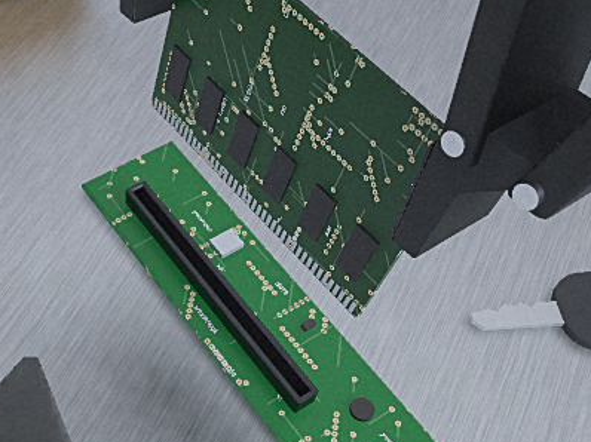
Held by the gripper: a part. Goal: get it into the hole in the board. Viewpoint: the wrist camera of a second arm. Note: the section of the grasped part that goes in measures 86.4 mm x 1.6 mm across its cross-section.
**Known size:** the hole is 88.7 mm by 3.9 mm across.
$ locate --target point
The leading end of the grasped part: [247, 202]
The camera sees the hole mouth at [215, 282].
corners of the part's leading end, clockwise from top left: [154, 109], [159, 107], [354, 310], [349, 313]
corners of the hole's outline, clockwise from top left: [132, 190], [142, 185], [310, 389], [300, 395]
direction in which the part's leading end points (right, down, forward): [-0.14, 0.56, 0.81]
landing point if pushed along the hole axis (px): [228, 284]
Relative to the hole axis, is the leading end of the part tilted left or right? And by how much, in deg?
6 degrees left
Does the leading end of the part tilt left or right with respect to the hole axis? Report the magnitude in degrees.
6 degrees left
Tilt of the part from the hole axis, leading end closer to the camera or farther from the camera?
closer
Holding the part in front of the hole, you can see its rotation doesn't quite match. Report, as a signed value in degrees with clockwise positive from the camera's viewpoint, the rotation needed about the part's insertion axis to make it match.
+2 degrees
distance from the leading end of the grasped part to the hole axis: 4.0 mm
